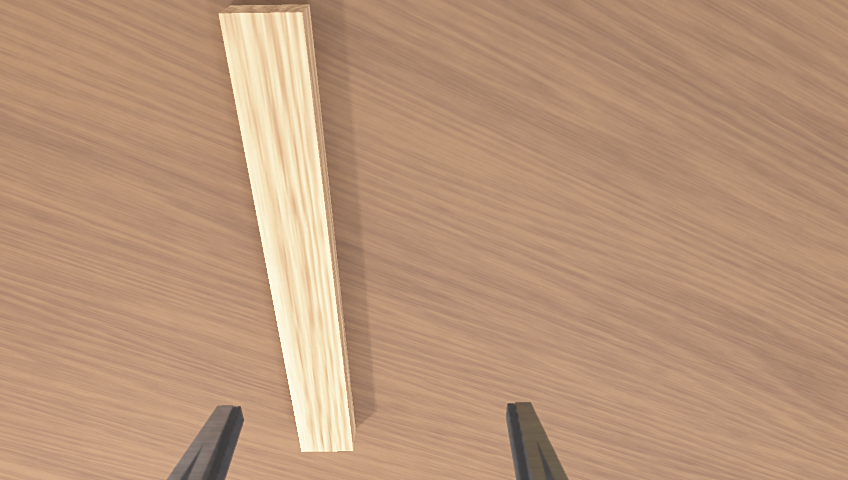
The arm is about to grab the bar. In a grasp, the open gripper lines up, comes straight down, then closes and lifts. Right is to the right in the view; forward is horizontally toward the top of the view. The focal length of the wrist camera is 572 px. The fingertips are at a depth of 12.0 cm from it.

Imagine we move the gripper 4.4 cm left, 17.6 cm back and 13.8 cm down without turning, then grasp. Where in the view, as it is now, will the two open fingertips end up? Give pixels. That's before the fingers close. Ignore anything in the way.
(279, 436) and (375, 435)

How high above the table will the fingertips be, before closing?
1.3 cm

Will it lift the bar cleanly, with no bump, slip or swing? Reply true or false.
true
